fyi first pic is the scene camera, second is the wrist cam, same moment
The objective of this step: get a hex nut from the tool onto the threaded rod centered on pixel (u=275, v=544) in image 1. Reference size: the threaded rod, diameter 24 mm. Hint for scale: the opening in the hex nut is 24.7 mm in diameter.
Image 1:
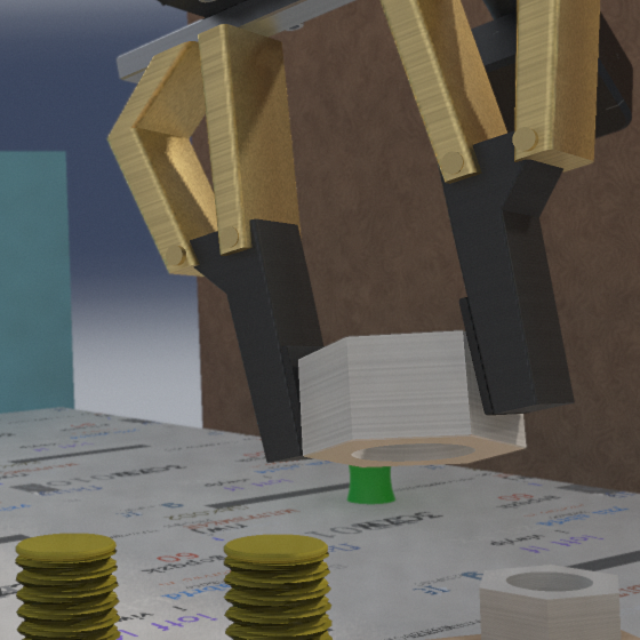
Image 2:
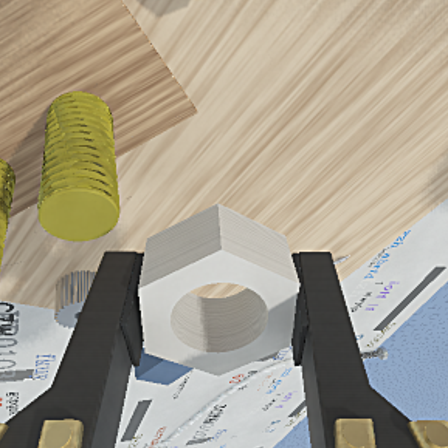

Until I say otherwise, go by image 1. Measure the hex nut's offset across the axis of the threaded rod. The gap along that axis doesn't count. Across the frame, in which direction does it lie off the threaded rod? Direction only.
right
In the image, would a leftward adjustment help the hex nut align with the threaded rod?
Yes
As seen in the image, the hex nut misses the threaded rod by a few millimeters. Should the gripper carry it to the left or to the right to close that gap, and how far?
To the left, 29.4 mm
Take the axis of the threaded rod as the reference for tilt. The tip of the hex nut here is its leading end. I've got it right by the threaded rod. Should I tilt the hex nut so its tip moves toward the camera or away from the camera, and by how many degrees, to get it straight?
Tip away from the camera, 17°
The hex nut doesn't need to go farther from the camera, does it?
Yes, it does.
